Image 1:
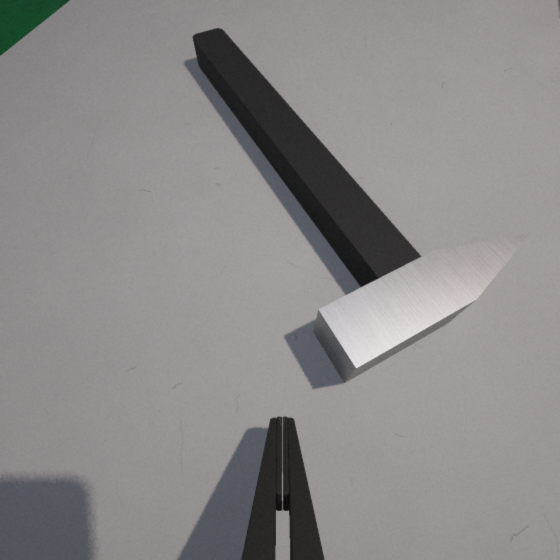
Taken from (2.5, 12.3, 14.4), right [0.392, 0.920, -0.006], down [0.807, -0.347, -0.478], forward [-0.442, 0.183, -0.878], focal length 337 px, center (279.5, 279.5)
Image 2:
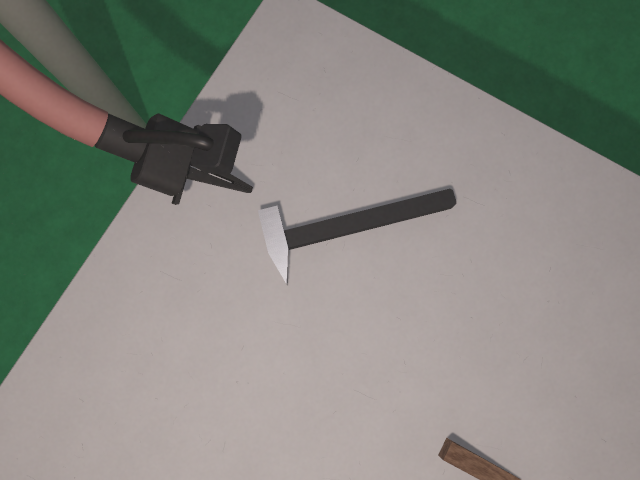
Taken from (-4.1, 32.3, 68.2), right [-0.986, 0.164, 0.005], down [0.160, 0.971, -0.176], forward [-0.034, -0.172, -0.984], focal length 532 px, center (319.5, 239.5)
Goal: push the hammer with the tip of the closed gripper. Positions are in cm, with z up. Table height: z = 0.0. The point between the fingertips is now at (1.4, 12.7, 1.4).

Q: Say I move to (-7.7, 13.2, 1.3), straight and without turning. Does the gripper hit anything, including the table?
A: No.

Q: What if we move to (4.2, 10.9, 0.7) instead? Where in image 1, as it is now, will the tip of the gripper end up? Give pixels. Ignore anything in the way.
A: (265, 536)

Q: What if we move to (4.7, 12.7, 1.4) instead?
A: (324, 530)
